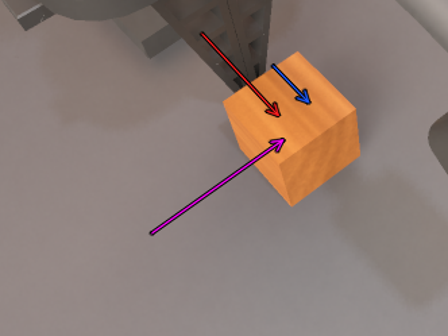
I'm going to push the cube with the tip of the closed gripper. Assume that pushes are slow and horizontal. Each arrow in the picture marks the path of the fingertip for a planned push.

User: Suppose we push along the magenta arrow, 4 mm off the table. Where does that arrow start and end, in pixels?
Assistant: From (151, 233) to (282, 140)

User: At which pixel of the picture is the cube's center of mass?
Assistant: (294, 129)

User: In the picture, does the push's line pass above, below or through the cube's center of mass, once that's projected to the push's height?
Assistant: Above it

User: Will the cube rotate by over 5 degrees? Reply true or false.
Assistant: true
